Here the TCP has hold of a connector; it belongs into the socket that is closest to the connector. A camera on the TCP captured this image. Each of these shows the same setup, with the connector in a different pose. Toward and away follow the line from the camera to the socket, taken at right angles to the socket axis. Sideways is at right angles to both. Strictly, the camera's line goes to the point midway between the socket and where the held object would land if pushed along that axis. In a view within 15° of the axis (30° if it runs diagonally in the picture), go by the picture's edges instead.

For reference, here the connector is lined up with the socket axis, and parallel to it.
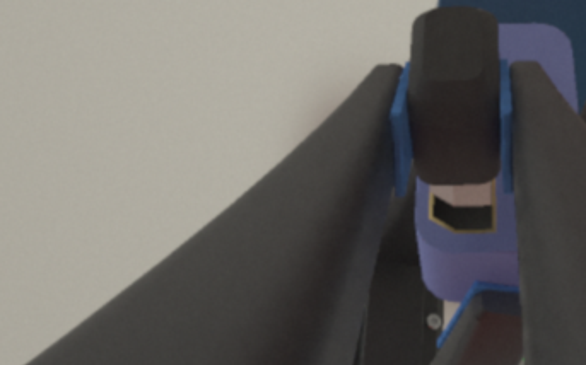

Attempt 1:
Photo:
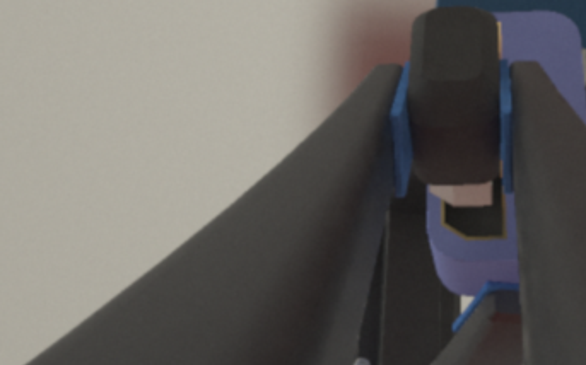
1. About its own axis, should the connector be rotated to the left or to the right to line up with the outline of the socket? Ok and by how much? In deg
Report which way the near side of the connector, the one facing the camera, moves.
0°

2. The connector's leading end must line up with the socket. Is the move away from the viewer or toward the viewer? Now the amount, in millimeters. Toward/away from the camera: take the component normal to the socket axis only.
Toward, 0.7 mm

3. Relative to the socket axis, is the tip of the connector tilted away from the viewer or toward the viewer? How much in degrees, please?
Toward, 8°

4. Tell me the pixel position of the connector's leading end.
(461, 159)

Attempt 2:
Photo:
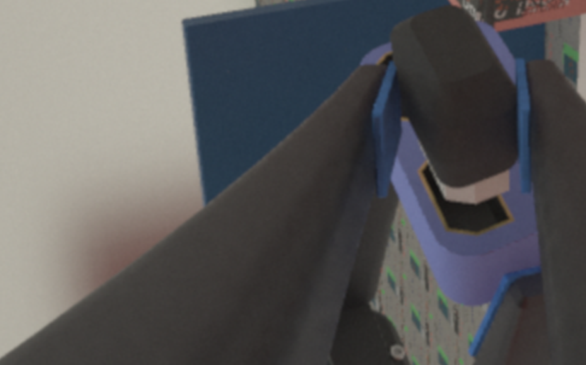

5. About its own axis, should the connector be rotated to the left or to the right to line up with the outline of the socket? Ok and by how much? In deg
0°

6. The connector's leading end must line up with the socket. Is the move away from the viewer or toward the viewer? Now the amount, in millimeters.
0.0 mm

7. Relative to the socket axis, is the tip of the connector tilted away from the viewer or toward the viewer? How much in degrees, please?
0°

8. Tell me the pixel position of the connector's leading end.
(459, 160)

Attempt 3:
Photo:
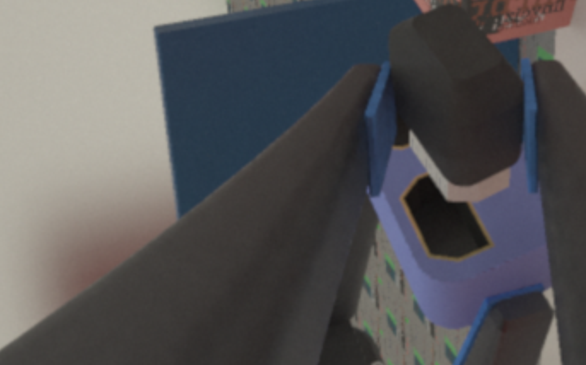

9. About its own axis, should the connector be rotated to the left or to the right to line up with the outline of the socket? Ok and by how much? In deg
Left, 6°

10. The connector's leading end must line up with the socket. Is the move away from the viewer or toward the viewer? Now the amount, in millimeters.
Toward, 0.4 mm

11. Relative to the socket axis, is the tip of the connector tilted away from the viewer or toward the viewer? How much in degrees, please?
Toward, 1°

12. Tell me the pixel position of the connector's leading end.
(454, 161)

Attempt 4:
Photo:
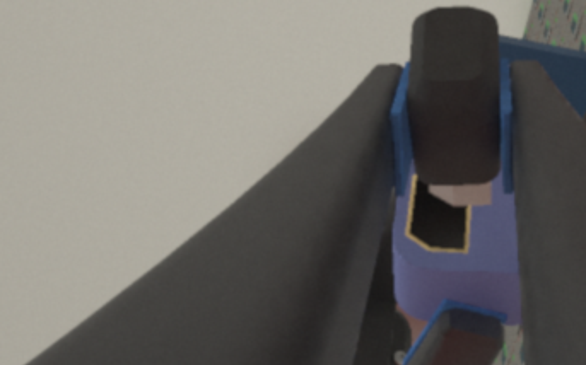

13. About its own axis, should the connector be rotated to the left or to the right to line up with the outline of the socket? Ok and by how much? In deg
Left, 3°

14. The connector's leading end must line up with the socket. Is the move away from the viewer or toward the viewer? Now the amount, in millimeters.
Away, 5.3 mm

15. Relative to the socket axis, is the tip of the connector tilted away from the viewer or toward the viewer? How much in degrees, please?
Away, 4°

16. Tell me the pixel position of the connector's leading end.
(461, 159)

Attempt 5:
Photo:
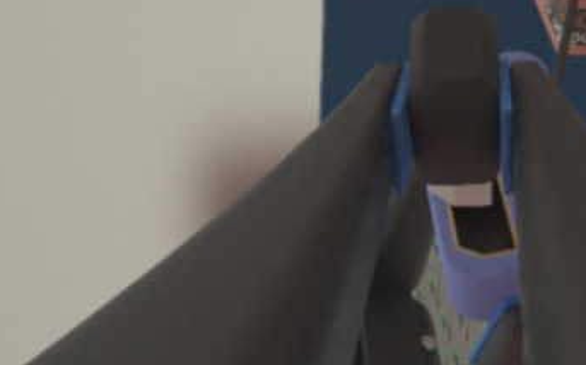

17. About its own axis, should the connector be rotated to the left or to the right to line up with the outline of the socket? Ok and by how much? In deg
Right, 11°

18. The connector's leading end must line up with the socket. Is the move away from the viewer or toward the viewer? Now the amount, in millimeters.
Away, 4.9 mm

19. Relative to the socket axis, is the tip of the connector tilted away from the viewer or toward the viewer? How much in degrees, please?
0°

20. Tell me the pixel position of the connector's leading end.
(461, 159)

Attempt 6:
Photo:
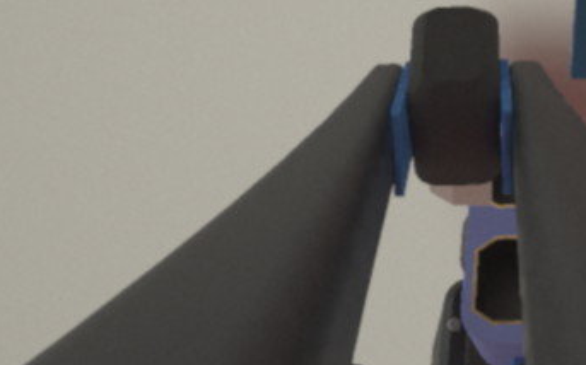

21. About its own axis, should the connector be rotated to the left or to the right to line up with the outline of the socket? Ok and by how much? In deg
Left, 4°

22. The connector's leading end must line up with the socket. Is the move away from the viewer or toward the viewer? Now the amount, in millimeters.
Away, 3.6 mm

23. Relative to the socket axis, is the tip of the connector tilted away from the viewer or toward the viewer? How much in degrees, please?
Toward, 1°

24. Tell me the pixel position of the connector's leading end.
(461, 159)

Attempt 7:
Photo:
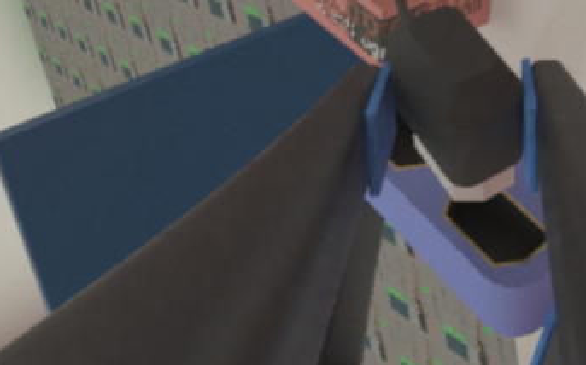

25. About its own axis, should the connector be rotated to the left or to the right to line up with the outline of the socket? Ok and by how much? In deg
Right, 9°

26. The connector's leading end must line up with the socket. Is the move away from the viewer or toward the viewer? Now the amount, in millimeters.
Toward, 8.0 mm

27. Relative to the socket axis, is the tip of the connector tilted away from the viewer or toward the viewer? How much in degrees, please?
Away, 1°

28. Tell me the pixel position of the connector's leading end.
(460, 160)
